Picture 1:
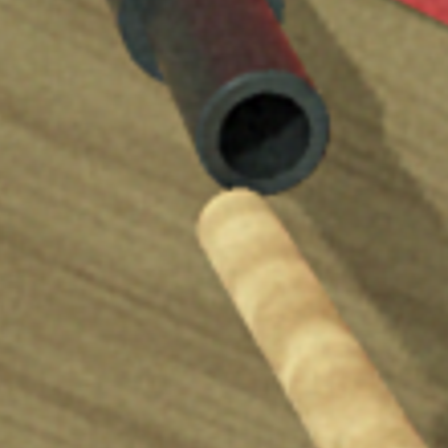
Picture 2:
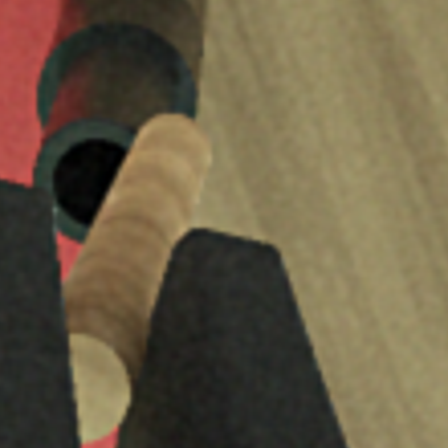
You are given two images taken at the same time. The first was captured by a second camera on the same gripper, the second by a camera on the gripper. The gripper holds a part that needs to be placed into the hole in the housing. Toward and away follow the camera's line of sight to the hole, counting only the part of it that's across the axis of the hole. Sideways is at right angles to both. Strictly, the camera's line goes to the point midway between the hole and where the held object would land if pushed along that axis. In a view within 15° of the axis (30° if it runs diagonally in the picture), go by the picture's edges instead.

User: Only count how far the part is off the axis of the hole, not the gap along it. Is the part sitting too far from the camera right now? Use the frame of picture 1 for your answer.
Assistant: Yes
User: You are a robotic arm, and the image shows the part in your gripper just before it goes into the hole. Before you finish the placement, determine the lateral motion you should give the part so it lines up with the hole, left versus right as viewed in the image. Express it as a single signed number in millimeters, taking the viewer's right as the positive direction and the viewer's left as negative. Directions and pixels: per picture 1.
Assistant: +5.0 mm
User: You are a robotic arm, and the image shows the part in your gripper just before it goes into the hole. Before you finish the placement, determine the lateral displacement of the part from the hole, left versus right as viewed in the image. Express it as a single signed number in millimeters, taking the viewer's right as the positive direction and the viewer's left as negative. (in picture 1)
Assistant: -5.0 mm
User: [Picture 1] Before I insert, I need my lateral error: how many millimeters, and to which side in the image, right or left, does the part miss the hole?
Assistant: 5.0 mm, left
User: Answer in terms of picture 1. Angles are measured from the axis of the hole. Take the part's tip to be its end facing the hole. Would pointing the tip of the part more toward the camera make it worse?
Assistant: Yes
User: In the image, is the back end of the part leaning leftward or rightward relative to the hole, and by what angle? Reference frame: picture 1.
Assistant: Rightward, 3.7°
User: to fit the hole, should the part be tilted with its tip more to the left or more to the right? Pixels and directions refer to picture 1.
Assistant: right
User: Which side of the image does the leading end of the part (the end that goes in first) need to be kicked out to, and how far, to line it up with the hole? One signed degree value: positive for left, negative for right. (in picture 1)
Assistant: -3.7°
